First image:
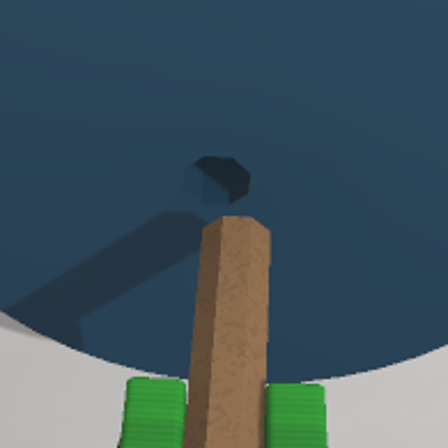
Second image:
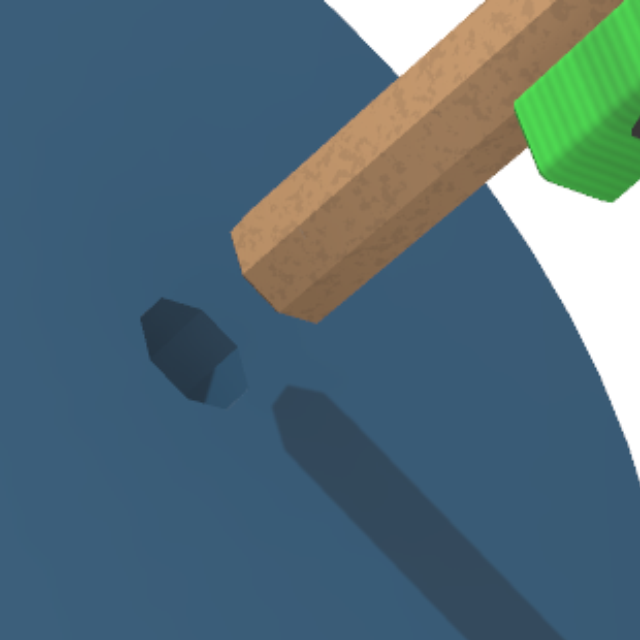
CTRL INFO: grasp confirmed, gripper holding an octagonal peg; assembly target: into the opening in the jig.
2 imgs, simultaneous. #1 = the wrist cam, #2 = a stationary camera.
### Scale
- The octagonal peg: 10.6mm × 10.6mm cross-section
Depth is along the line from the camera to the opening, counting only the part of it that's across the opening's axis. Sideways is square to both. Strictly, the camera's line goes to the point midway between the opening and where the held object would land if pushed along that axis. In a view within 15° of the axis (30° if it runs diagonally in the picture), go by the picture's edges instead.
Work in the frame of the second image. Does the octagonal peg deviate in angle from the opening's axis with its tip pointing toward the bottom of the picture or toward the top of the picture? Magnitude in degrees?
2° up
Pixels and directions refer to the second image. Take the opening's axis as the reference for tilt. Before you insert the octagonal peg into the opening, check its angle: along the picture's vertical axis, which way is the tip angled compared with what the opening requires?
Up
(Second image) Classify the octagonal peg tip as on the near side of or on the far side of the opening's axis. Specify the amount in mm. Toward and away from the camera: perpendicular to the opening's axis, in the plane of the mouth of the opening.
5 mm to the far side
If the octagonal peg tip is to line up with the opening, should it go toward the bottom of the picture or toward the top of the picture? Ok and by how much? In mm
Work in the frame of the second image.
0 mm
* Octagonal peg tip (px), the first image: [236, 237]
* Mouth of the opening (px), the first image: [216, 181]
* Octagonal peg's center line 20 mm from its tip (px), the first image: [230, 340]
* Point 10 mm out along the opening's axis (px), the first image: [214, 226]
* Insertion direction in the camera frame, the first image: [0.01, -0.68, 0.73]
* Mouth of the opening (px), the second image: [194, 353]
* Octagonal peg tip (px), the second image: [279, 270]
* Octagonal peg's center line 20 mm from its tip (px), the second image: [439, 131]
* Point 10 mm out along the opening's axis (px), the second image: [267, 286]
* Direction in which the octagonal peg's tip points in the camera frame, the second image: [-0.67, 0.51, 0.55]
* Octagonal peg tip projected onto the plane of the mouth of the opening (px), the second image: [217, 328]
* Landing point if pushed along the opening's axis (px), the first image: [237, 198]
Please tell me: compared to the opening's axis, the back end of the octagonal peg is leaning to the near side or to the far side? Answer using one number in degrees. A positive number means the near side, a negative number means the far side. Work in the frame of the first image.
-1
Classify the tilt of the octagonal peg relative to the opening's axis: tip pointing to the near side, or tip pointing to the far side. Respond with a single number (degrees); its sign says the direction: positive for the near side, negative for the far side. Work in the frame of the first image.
1
